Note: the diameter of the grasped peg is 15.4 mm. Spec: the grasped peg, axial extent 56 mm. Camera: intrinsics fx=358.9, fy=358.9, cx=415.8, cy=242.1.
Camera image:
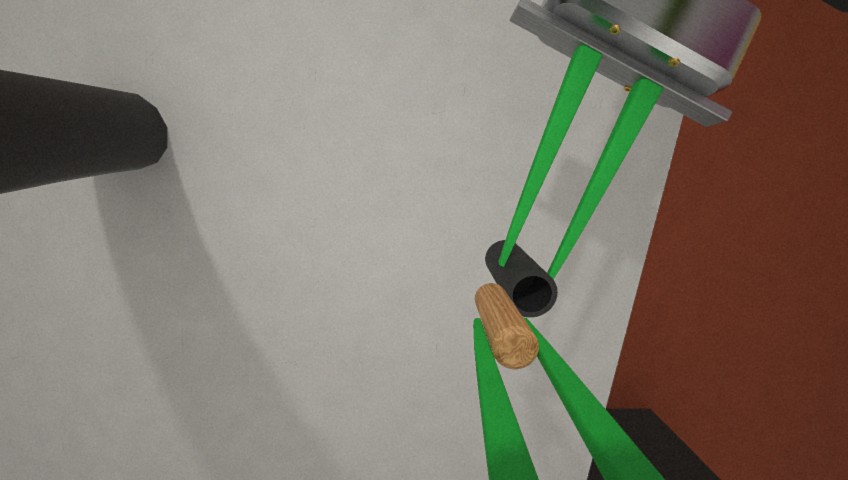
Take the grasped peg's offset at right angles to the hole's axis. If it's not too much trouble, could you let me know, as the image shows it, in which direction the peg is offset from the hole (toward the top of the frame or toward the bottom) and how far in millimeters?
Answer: Toward the bottom of the frame, 1.4 mm

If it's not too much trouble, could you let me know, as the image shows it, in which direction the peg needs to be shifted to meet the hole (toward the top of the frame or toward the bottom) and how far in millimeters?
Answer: Toward the top of the frame, 1.4 mm

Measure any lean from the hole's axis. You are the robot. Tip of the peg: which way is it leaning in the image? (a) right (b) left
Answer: a

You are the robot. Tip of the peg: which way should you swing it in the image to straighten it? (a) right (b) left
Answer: b

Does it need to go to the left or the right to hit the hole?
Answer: right

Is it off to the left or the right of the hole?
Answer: left

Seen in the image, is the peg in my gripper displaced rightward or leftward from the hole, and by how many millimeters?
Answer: Leftward, 20.2 mm

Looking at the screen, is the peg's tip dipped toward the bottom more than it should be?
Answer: Yes

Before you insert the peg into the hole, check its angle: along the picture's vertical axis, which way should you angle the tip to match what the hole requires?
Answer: Up
